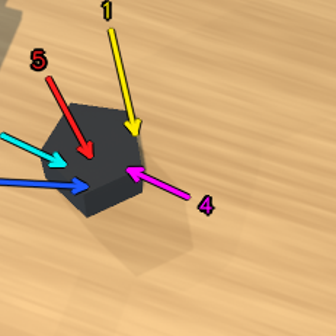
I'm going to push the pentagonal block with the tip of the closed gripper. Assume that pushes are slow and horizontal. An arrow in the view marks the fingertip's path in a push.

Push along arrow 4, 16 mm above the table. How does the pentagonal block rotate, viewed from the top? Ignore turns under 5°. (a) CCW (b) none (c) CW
b
